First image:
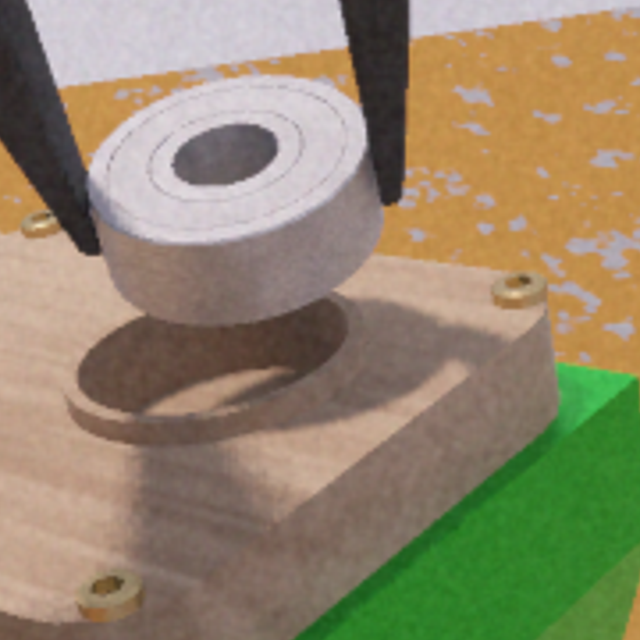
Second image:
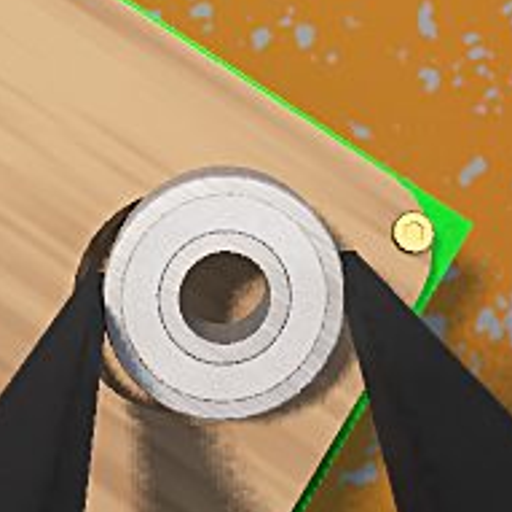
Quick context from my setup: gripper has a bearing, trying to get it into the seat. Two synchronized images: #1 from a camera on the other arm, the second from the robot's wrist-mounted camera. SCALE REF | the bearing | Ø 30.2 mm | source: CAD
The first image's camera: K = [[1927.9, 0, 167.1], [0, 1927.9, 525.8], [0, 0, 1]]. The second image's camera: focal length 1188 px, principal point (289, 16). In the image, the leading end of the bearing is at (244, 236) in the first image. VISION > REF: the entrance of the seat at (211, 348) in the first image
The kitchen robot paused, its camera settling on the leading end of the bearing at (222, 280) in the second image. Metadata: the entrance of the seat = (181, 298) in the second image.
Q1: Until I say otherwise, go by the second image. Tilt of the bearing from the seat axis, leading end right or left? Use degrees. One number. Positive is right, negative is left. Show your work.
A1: Leading end at (222, 280)
10 mm back along its center line: (224, 296)
If it were straight, that would be at (222, 276)
The difference has a component of 2.7 px right
At about 8.08 px/mm, that's 2.7 / 8.08 = 0.3 mm
Its tail end leans asin(0.3 / 10) = 2° that way, so its leading end points left
Answer: -2

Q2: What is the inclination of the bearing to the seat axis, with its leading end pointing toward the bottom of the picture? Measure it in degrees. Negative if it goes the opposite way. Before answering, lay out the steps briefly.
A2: Leading end at (222, 280)
10 mm back along its center line: (224, 296)
If it were straight, that would be at (222, 276)
The difference has a component of 20.1 px toward the bottom of the picture
At about 8.31 px/mm, that's 20.1 / 8.31 = 2.4 mm
Its tail end leans asin(2.4 / 10) = 14° that way, so its leading end points toward the top of the picture
Answer: -14

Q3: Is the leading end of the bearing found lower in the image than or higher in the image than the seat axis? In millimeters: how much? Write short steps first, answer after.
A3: Leading end at (222, 280), seat at (181, 298)
Gap along the axis ≈ 11.7 mm
Pushed straight in, it lands at (222, 284)
Its miss has a component of 15.0 px toward the top of the picture
Scale that way ≈ 7.3 px/mm
Offset = 15.0 / 7.3 = 2.1 mm
Answer: Higher, 2.1 mm

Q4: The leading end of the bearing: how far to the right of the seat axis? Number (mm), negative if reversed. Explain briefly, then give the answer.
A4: Leading end at (222, 280), seat at (181, 298)
Gap along the axis ≈ 11.7 mm
Pushed straight in, it lands at (222, 284)
Its miss has a component of 40.7 px right
Scale that way ≈ 7.09 px/mm
Offset = 40.7 / 7.09 = 5.7 mm
Answer: 5.7
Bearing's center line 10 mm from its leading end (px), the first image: (226, 158)
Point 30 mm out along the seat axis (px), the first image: (152, 86)
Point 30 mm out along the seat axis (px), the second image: (172, 291)
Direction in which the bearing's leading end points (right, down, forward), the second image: [-0.08, 0.02, 1.00]
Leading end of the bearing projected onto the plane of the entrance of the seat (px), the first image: (264, 333)

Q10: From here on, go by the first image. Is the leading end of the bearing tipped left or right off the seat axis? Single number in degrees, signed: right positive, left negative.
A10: 1
